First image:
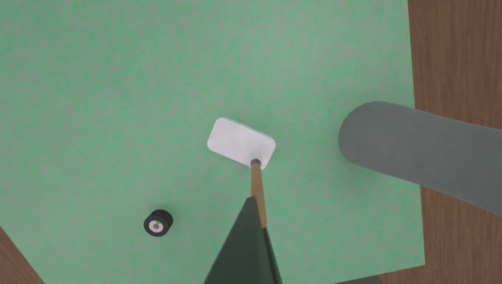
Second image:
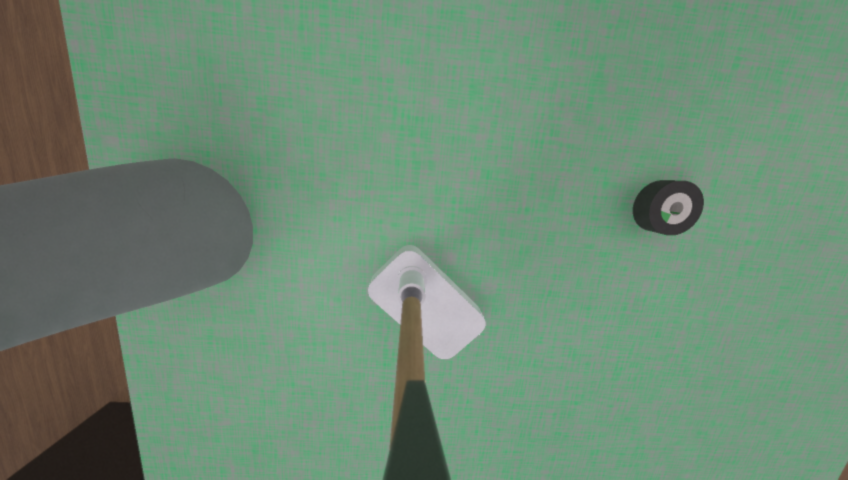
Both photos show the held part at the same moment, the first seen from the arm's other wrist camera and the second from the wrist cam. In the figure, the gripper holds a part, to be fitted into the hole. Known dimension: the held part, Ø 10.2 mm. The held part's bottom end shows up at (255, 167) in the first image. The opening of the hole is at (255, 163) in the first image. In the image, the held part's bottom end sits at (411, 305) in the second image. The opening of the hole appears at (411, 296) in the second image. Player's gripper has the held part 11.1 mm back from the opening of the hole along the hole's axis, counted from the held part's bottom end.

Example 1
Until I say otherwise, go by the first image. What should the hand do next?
It's lined up and straight, so slide it straight in.

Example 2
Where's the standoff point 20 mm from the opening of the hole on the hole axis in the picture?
(256, 171)

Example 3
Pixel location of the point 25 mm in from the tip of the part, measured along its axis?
(256, 178)

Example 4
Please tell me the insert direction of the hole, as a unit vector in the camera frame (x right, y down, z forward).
[0.01, -0.24, 0.97]

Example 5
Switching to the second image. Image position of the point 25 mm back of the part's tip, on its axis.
(411, 330)

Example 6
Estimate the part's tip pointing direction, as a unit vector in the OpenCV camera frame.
[-0.04, -0.23, 0.97]

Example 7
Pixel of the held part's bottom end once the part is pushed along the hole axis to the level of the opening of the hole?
(411, 296)

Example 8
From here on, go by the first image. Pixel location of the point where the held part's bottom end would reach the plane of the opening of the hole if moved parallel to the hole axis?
(255, 163)
